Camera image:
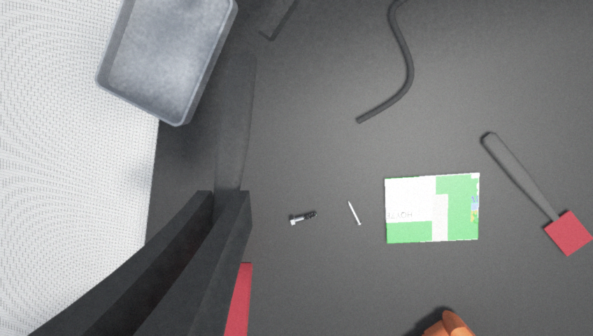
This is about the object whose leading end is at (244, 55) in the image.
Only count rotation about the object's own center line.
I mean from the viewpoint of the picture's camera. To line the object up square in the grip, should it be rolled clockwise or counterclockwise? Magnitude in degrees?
Clockwise, 8°

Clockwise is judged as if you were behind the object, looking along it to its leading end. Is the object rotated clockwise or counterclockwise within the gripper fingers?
Counterclockwise

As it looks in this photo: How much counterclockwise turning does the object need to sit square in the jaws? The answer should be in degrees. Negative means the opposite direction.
-8
